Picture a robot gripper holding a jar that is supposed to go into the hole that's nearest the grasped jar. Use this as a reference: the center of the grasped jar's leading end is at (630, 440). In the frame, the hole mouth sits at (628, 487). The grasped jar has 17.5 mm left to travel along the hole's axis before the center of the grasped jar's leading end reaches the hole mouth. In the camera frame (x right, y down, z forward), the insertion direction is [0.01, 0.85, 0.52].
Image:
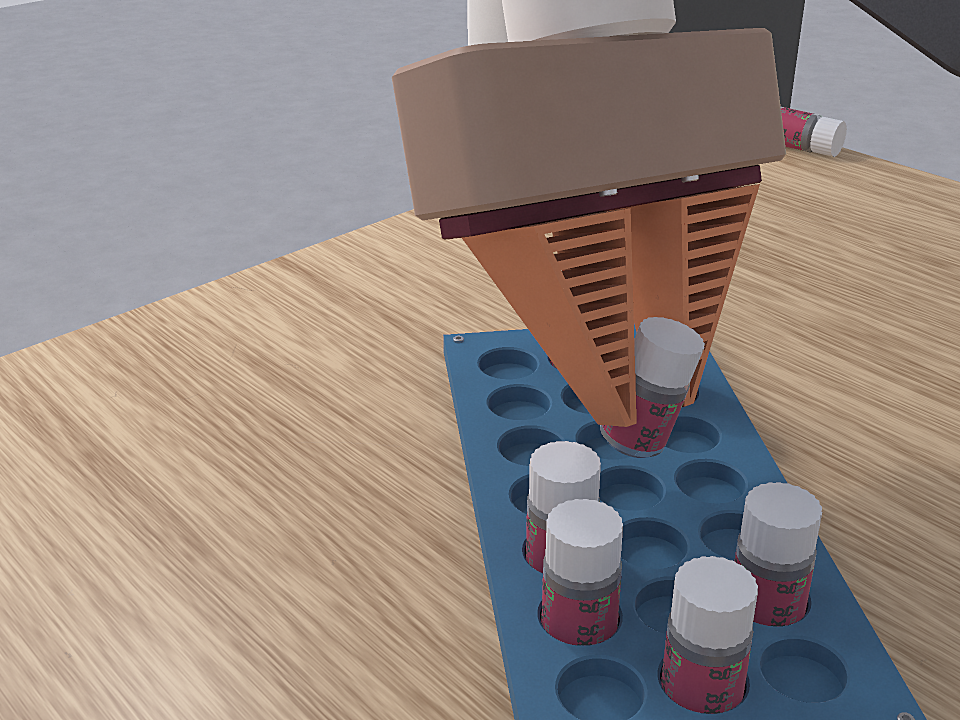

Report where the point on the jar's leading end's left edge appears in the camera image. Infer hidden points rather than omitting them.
(604, 432)
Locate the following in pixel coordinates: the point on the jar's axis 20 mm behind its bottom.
(650, 388)
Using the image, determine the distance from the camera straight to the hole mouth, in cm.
36.4 cm
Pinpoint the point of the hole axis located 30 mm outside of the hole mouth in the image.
(635, 408)
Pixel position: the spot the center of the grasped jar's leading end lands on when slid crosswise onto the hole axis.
(632, 442)
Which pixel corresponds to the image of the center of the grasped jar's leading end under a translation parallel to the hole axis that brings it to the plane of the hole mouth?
(626, 485)
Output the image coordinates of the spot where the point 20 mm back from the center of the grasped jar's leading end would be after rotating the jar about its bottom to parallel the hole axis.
(634, 386)
